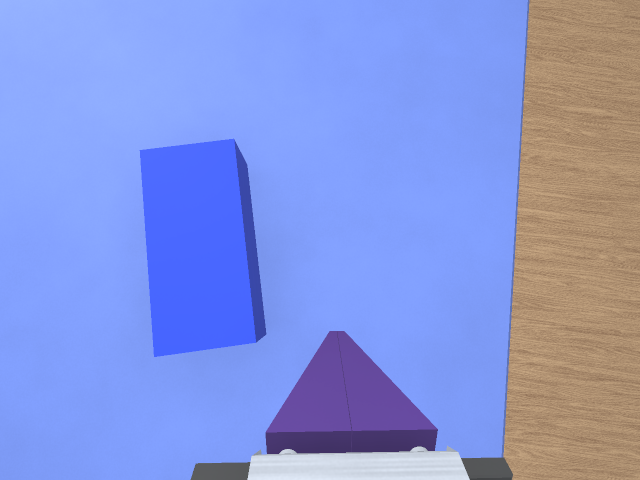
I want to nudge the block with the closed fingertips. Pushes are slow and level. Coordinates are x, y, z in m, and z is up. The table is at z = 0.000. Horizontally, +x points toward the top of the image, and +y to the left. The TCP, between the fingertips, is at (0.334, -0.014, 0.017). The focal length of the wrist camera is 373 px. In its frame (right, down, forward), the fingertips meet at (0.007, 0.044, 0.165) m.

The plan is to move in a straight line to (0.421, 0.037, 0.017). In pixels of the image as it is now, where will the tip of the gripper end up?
(228, 153)

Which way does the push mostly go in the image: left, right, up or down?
up

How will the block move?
It slides, and turns counterclockwise by about 15° (seen from above).

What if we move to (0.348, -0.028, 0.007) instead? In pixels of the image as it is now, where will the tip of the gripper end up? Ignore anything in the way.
(365, 307)

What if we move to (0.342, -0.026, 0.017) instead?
(364, 322)

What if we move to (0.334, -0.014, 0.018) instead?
(336, 339)
